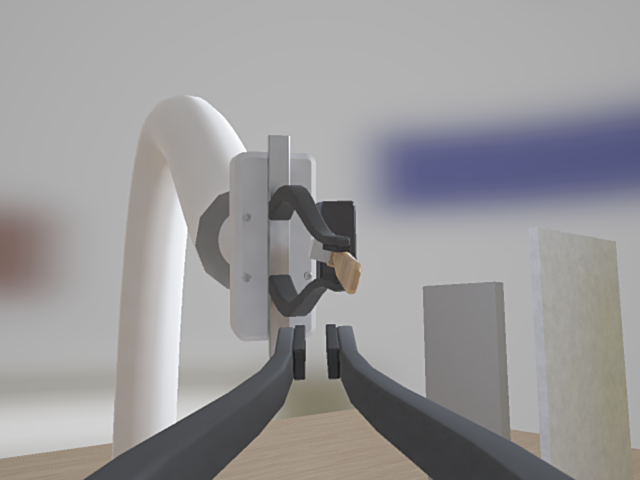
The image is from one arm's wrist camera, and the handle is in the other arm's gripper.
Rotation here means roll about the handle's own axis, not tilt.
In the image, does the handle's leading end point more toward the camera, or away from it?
toward
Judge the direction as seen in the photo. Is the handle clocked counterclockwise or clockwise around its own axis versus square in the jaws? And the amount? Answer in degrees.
clockwise, 14°
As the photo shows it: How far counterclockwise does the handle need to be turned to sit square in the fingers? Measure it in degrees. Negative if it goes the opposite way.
+14
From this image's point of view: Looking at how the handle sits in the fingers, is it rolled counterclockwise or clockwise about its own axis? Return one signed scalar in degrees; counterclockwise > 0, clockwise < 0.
-14
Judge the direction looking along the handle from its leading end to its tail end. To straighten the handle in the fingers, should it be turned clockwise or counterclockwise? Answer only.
counterclockwise
